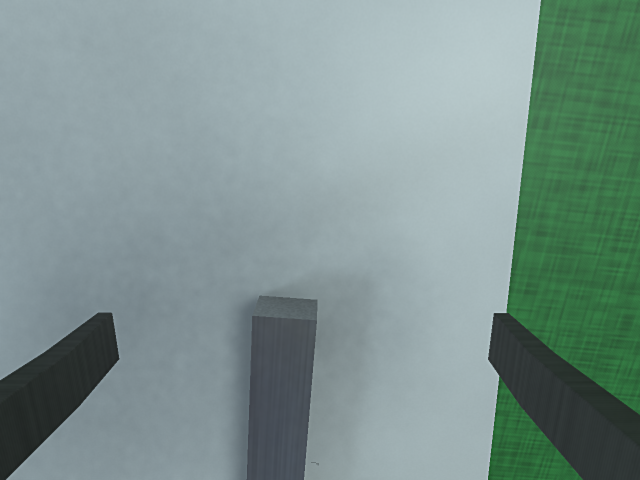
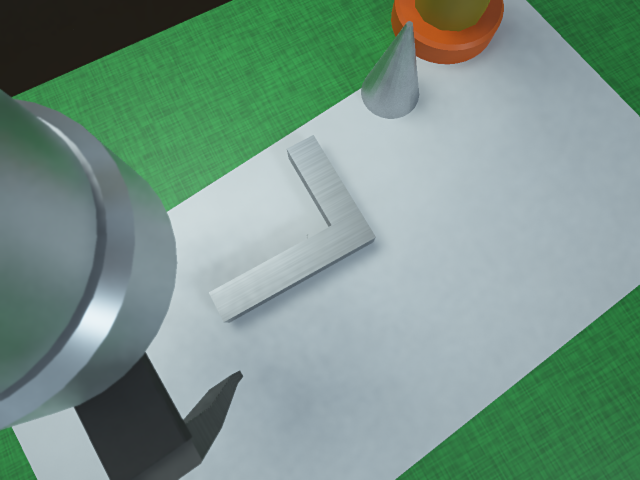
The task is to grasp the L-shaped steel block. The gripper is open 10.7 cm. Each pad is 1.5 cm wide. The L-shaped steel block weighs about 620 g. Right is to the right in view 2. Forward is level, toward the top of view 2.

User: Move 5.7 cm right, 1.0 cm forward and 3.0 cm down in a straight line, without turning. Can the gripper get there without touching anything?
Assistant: Yes
